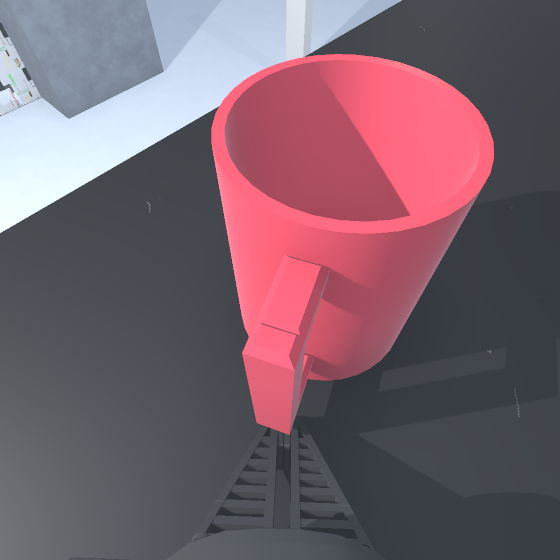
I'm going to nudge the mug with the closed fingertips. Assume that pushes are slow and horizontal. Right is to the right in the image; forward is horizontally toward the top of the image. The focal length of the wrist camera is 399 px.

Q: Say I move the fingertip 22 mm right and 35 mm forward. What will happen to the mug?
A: It slides, and turns counterclockwise by about 15° (seen from above).
